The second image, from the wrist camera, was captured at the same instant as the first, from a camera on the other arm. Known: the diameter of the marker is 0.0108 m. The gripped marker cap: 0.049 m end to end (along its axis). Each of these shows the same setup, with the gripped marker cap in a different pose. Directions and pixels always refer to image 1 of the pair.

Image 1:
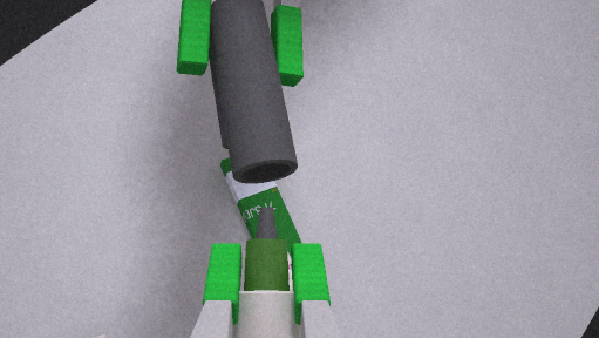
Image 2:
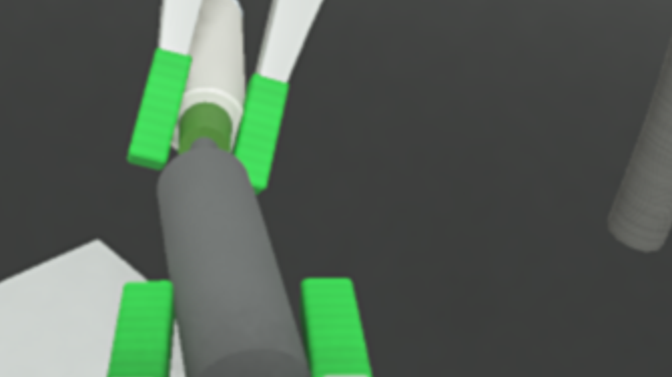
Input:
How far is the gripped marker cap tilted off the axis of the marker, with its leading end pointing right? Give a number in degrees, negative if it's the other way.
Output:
10
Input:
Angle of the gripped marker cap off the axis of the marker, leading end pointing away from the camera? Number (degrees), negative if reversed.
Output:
-4
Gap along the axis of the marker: 8.7 mm

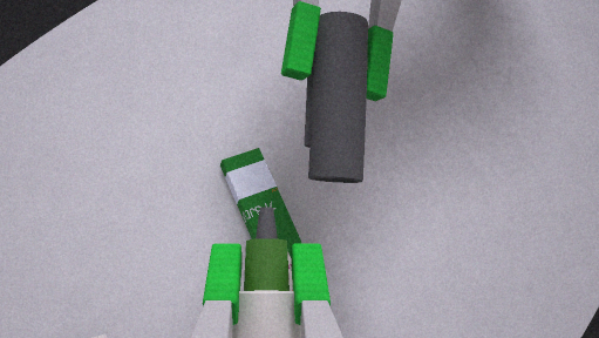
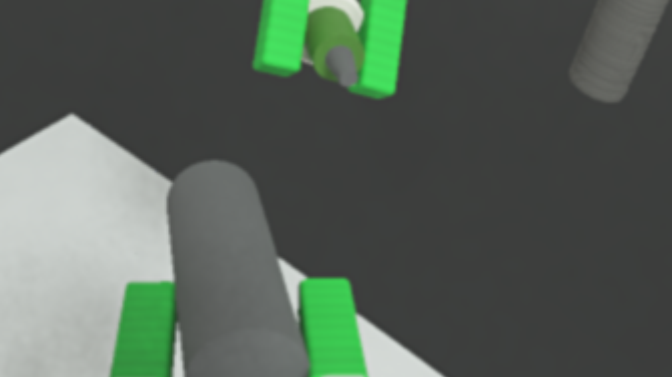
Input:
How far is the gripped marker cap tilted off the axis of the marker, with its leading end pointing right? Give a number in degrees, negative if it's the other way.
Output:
-4
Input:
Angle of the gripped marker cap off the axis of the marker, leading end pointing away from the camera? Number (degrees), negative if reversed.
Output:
10
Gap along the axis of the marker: 12.9 mm

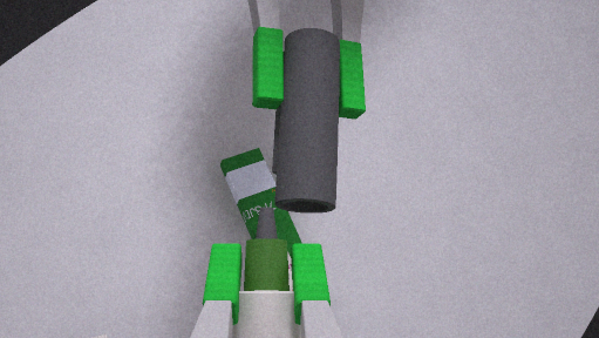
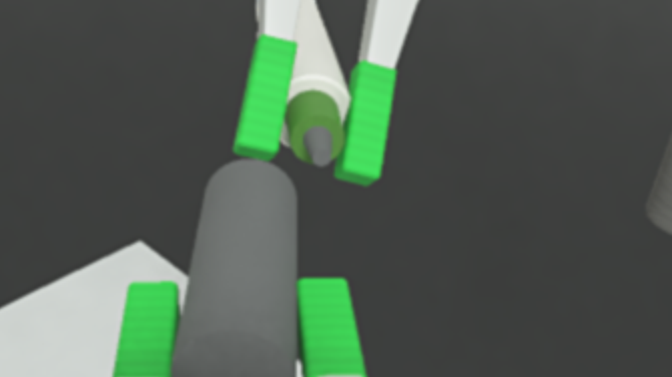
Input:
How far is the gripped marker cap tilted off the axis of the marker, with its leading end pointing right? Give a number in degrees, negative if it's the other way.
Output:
-4
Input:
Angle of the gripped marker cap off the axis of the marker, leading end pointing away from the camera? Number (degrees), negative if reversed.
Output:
-1
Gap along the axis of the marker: 2.3 mm

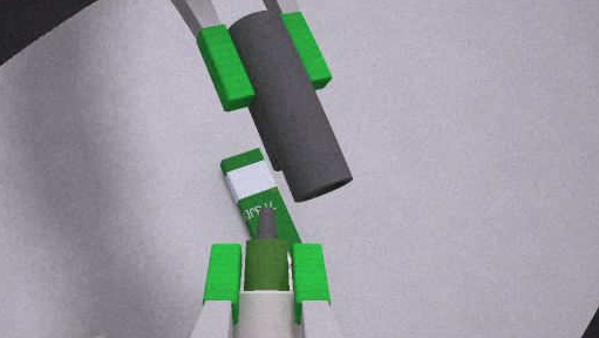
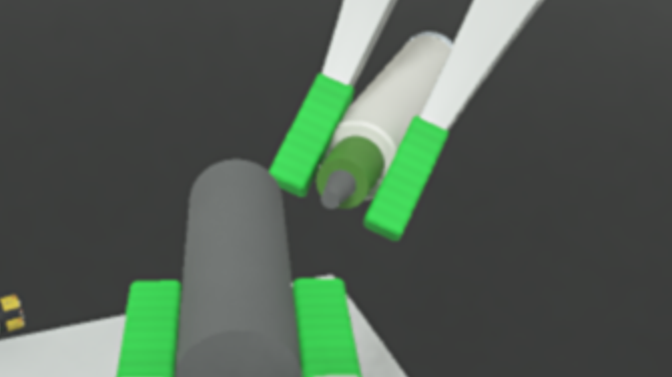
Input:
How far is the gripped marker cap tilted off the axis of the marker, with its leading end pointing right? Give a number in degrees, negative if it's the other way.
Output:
21
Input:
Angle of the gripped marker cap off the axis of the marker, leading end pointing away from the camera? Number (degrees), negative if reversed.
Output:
5
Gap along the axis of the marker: 5.5 mm

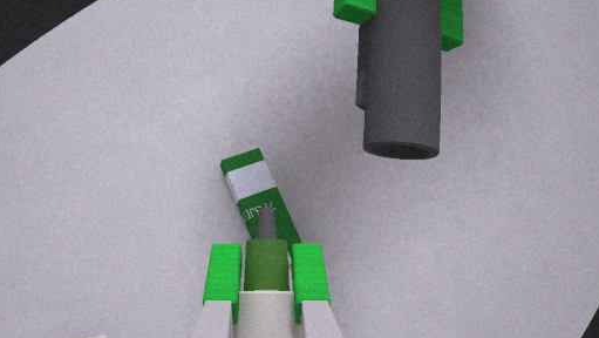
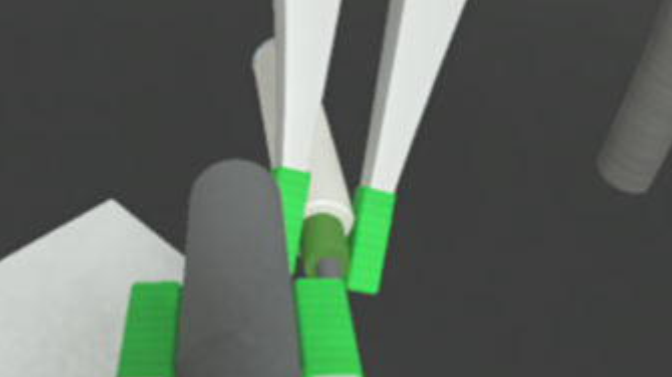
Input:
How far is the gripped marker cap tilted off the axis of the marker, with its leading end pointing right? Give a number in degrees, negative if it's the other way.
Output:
-6
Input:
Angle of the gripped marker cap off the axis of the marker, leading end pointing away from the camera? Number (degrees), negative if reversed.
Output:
6
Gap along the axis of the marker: 8.0 mm
